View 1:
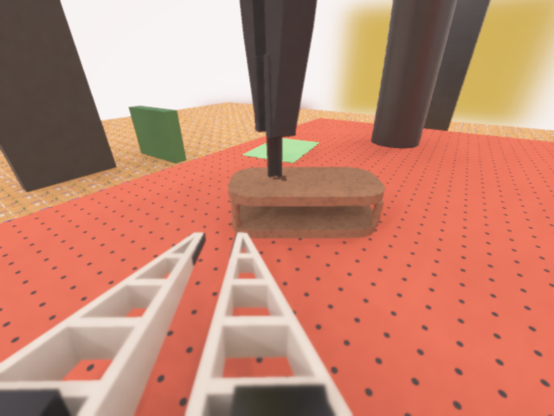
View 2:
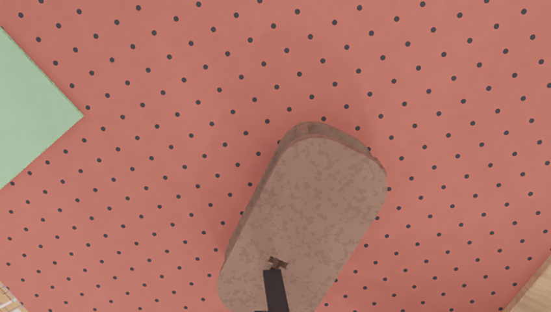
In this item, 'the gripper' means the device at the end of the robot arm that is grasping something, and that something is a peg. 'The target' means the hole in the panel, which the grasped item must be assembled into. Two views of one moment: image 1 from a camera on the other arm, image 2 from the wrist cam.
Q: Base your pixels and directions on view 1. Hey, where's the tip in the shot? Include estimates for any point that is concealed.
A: (274, 175)
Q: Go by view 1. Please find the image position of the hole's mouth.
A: (279, 178)
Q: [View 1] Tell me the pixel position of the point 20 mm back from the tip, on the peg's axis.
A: (273, 146)
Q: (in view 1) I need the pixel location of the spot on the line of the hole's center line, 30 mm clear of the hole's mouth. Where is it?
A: (279, 131)
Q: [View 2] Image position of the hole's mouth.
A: (275, 267)
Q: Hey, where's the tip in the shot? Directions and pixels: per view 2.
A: (271, 276)
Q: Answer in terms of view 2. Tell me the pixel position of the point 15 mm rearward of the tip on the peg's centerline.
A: (275, 301)
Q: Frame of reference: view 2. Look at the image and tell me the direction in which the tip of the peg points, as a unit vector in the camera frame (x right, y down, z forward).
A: [-0.13, -0.40, 0.91]
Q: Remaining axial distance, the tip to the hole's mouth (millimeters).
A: 2 mm
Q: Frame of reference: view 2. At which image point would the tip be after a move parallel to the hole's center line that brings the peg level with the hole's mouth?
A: (271, 273)
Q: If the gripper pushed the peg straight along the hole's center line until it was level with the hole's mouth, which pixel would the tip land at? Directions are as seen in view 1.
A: (274, 178)
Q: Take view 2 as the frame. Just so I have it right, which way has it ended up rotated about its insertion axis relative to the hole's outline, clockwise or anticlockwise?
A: Anticlockwise
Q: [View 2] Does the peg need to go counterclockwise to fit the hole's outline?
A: No
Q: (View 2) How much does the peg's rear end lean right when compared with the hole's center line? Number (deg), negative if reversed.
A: +9
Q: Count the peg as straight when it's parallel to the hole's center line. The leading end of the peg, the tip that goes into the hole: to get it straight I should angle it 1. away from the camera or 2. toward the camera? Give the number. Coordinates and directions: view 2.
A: 1
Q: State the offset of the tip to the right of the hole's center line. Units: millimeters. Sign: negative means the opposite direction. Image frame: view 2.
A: -1
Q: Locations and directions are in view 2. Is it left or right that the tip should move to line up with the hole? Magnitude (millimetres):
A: Right, 1 mm
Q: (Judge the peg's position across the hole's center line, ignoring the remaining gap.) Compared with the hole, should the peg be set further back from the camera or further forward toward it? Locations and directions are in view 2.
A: Further forward
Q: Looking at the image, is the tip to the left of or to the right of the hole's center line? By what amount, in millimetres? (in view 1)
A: Left, 4 mm
